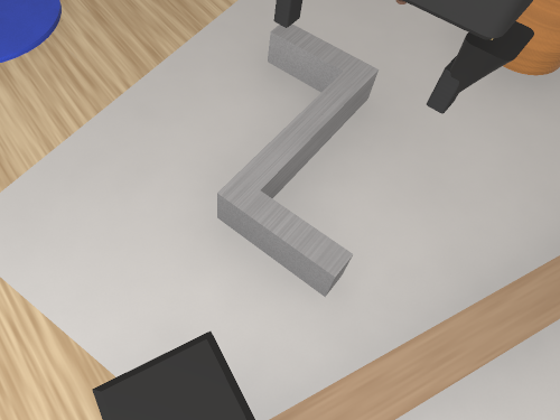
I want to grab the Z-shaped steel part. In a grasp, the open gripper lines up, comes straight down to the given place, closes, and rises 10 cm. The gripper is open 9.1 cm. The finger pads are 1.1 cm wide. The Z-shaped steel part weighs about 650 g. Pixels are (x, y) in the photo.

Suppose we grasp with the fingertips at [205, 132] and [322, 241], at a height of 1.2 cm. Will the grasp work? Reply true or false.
false
